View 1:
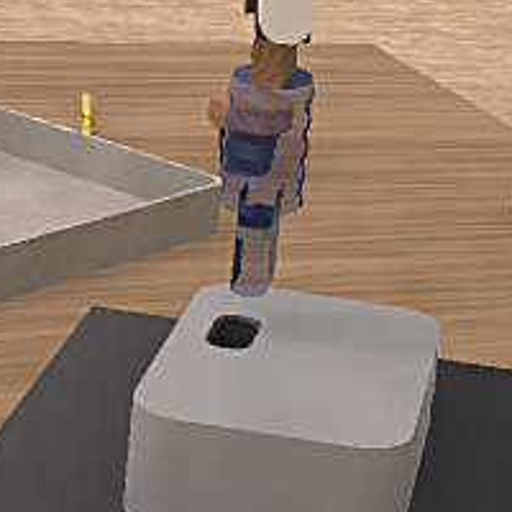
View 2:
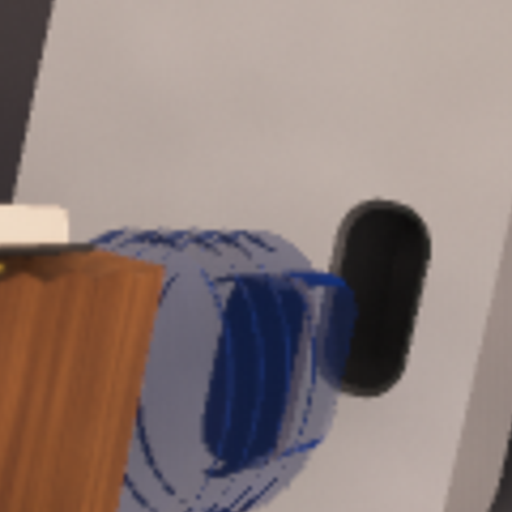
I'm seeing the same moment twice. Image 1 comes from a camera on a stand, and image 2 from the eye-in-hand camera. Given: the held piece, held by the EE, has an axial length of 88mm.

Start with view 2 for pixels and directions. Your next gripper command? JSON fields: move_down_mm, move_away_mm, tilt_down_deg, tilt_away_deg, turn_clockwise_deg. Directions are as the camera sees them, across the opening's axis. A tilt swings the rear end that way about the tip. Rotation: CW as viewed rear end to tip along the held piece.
{"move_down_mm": -5.9, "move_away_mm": -4.7, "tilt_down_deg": 0, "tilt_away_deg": 0, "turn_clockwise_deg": 0}
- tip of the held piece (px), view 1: (252, 283)
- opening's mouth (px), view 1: (233, 331)
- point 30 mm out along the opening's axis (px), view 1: (246, 213)
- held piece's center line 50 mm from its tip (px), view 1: (272, 85)
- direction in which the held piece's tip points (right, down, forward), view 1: [-0.12, 0.96, 0.27]
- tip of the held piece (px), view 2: (310, 360)
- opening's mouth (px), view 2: (371, 298)
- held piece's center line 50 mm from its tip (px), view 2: (109, 399)
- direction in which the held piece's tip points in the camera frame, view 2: [0.25, -0.09, 0.96]
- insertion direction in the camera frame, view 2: [0.26, -0.09, 0.96]
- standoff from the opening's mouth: 10 mm
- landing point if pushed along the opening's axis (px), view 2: (340, 354)
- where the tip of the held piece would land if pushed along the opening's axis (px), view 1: (248, 322)
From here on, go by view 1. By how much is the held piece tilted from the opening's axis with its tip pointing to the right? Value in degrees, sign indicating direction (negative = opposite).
0
